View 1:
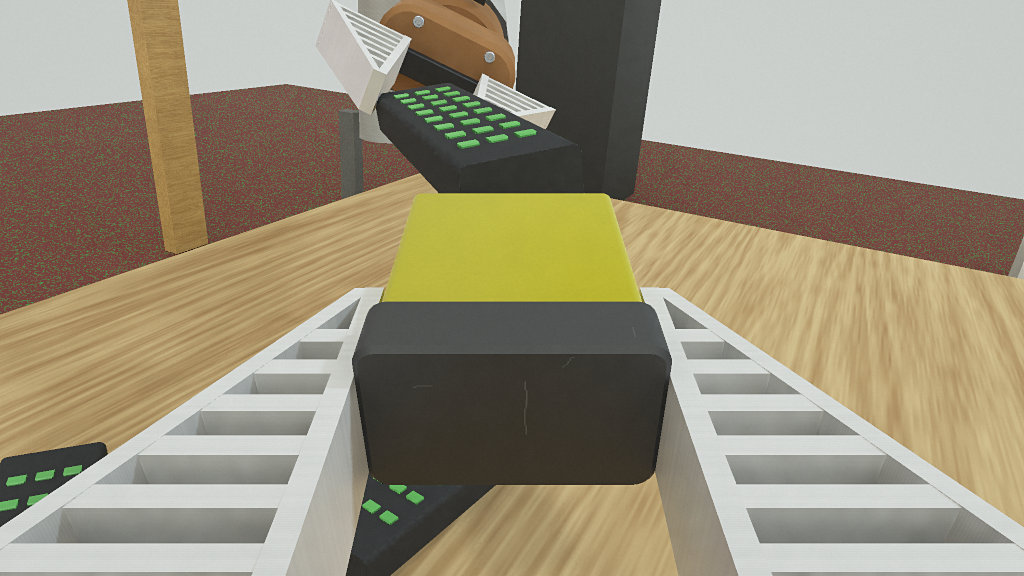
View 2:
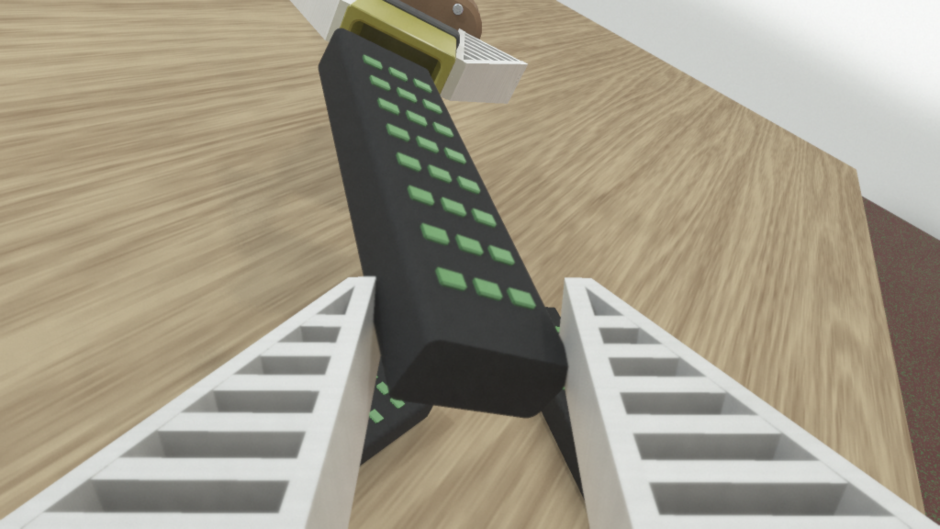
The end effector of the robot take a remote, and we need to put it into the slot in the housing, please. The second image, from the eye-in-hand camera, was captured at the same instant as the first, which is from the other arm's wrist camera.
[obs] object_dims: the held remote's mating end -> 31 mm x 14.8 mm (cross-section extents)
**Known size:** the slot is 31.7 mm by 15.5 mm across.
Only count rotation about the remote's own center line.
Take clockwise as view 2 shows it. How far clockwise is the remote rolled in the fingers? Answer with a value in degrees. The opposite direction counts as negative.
33
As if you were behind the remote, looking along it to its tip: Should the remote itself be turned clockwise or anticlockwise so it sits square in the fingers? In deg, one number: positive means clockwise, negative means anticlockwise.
-33
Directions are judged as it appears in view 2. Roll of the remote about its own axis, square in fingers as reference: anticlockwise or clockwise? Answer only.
Clockwise
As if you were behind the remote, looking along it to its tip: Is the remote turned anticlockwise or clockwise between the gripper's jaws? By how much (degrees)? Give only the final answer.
33 degrees clockwise
